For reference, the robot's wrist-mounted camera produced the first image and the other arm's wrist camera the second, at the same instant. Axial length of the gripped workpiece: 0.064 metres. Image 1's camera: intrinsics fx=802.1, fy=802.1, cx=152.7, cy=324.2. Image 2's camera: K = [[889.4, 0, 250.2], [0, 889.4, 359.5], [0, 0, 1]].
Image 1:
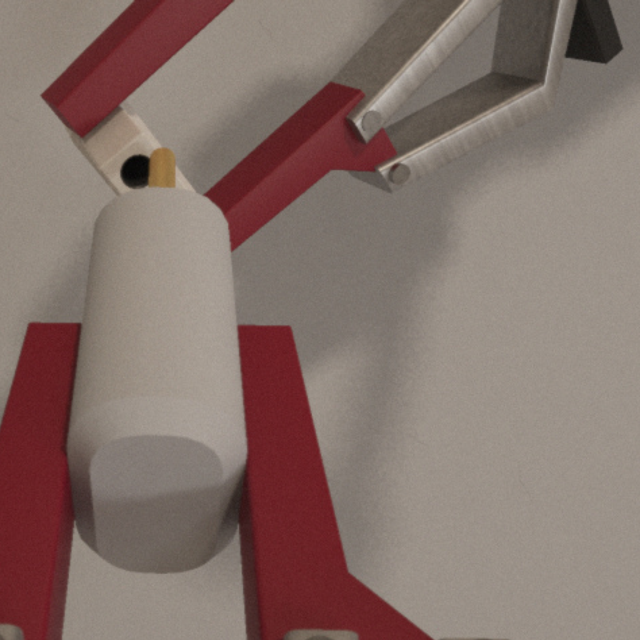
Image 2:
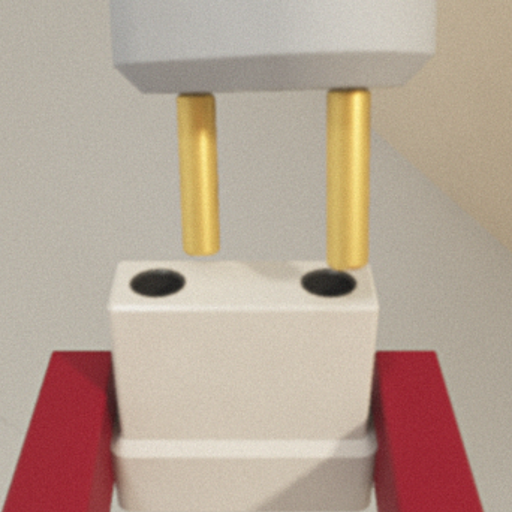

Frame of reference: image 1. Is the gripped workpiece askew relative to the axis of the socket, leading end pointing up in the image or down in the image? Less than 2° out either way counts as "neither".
up
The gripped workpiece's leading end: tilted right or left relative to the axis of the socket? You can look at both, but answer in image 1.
right
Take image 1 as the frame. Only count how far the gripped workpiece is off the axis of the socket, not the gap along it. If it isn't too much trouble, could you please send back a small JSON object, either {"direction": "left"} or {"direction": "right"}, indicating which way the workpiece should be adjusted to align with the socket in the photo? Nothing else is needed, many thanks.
{"direction": "right"}
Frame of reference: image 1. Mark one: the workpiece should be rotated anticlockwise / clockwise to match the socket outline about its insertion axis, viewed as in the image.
anticlockwise
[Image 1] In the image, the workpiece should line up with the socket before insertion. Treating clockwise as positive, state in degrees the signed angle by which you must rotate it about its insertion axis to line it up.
-34°
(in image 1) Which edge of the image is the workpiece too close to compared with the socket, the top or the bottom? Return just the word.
top
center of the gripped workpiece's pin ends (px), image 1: (162, 204)
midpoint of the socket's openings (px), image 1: (168, 209)
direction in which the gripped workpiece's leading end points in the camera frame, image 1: [0.02, -0.68, 0.73]
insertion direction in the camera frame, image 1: [-0.26, -0.48, 0.84]
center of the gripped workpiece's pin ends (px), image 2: (270, 260)
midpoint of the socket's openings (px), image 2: (243, 282)
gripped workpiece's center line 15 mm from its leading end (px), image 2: (268, 118)
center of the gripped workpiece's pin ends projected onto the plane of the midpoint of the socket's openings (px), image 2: (270, 282)
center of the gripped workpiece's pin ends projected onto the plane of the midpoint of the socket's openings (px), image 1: (158, 198)
